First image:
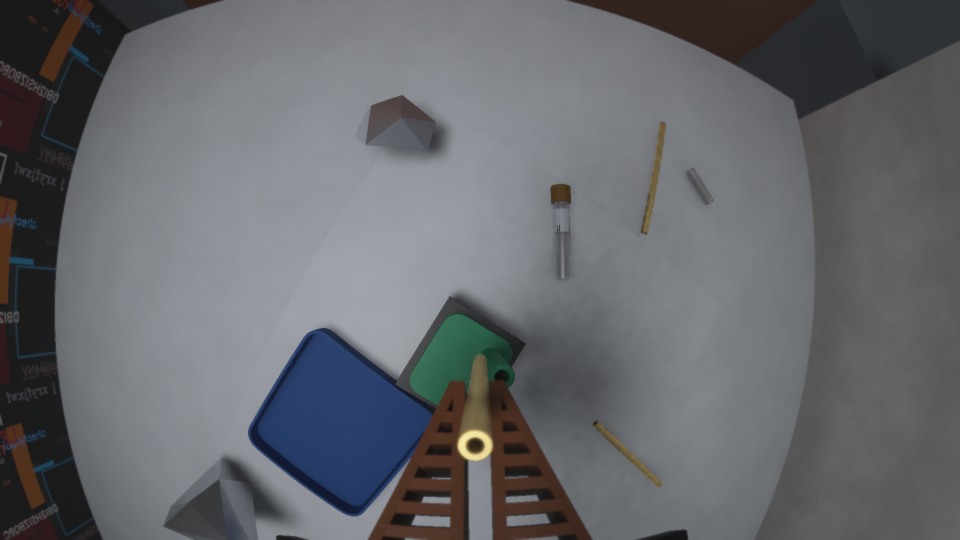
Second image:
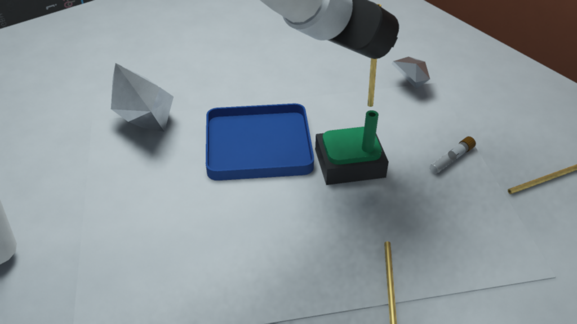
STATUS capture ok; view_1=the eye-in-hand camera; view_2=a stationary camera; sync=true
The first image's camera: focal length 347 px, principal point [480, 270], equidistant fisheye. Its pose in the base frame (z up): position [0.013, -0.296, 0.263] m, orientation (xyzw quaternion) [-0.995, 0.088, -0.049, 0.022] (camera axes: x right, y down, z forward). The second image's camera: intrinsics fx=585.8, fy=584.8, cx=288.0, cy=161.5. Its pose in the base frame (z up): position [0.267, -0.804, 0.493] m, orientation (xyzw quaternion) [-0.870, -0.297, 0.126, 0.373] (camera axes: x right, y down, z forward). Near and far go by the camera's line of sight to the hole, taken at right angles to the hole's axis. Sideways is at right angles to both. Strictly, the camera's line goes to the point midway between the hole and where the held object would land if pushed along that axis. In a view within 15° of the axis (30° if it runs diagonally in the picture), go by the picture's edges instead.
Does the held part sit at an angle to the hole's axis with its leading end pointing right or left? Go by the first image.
right

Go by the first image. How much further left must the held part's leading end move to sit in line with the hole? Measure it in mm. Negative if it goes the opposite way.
-5.7

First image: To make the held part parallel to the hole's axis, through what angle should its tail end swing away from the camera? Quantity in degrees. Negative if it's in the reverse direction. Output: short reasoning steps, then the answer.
Leading end at [480, 360]
50 mm back along its center line: [479, 378]
If it were straight, that would be at [492, 386]
The difference has a component of 13.1 px toward the camera
At about 2.5 px/mm, that's 13.1 / 2.5 = 5.2 mm
Its tail end leans asin(5.2 / 50) = 6° that way, so its leading end points away from the camera
Final answer: 6

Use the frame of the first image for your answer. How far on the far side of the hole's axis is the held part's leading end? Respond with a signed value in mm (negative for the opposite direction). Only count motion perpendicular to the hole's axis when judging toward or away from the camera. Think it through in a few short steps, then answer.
The first image: leading end at [480, 360], hole at [501, 377]
The second image: leading end at [370, 105], hole at [372, 114]
Let g be the gap along the axis, d the offset away from the first image's camera, and s the offset to the right in the first image
s ≈ -5.7 mm
In the first image it looks -13.6 mm out along the axis: 0.3 g + 0.95 d + 0.05 s = -13.6
In the second image it looks 9.6 mm out along the axis: 0.78 g - 0.61 d - 0.1 s = 9.6
Solving: g = 0.5 mm, d = -14.2 mm
Final answer: -14.2
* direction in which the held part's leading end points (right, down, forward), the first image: [0.01, 0.12, 0.99]
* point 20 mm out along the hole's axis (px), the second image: [374, 99]
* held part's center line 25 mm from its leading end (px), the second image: [371, 85]
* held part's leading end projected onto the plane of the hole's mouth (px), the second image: [370, 105]
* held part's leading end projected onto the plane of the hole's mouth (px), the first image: [480, 359]

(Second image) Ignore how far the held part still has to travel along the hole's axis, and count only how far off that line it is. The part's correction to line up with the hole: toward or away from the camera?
Toward

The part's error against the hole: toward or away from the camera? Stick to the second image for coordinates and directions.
Away
